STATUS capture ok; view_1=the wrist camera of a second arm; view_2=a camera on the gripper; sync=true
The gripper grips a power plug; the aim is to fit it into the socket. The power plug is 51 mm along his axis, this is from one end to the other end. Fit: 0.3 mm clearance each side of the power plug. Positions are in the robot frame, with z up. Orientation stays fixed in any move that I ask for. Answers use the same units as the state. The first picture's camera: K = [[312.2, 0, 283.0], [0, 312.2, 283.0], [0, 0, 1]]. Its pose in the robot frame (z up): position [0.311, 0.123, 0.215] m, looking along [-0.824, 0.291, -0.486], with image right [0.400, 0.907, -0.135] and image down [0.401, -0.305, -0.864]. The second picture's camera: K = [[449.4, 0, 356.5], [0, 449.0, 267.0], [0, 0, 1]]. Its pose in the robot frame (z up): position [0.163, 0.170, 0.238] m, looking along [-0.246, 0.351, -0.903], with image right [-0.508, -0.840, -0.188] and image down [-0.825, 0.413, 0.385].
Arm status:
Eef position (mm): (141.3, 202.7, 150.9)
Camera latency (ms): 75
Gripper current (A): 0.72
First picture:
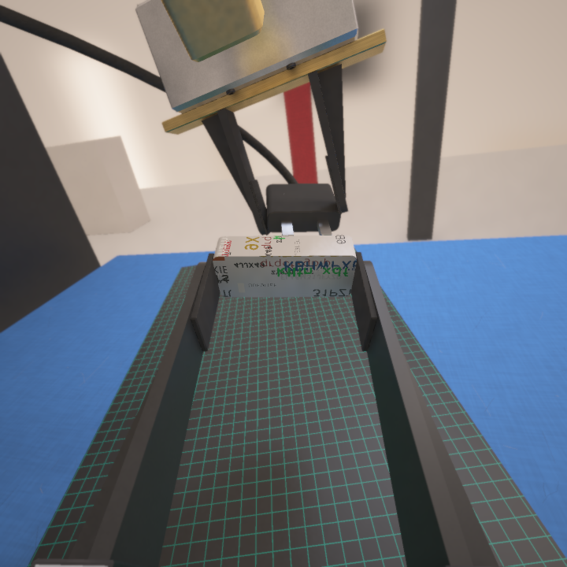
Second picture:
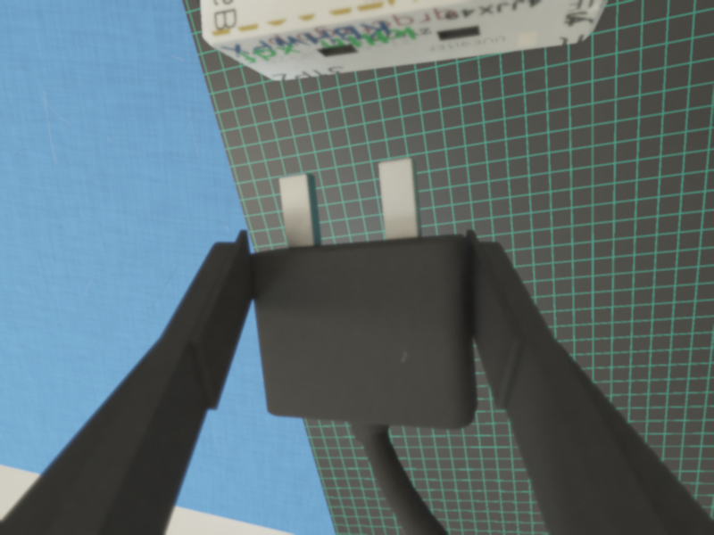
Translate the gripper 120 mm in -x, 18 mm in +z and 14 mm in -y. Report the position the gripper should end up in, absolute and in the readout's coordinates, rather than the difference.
(21.3, 188.7, 168.9)

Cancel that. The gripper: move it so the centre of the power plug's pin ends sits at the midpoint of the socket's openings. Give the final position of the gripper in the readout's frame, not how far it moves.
(155.6, 182.9, 151.3)
